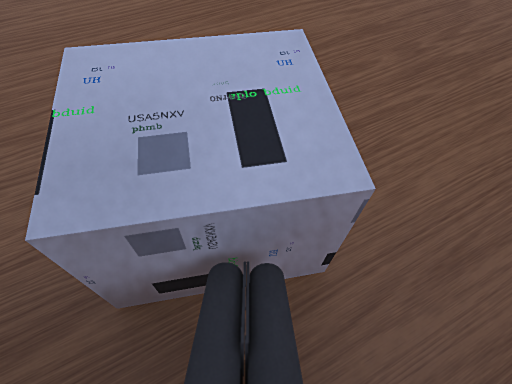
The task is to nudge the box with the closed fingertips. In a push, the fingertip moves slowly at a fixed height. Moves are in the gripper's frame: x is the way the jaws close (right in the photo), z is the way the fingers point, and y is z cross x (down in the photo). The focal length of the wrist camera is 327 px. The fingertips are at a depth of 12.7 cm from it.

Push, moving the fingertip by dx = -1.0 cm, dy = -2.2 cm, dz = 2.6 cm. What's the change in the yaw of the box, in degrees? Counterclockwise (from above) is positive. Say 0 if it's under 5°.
0

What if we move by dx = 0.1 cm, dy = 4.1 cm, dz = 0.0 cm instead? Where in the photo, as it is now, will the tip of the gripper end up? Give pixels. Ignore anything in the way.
(247, 367)

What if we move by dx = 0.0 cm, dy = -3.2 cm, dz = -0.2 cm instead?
(247, 209)

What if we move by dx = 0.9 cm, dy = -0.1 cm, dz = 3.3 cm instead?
(265, 244)
